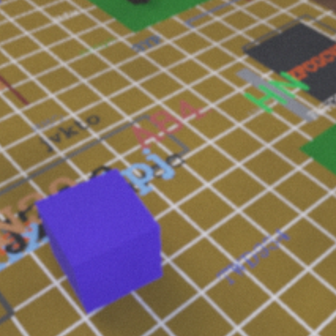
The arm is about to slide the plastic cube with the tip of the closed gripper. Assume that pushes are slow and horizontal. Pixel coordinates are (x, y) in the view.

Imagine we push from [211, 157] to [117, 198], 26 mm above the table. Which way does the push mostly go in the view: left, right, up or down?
left

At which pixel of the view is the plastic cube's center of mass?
[102, 241]

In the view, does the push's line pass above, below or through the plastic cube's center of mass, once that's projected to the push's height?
Above it

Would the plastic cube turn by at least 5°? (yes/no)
yes
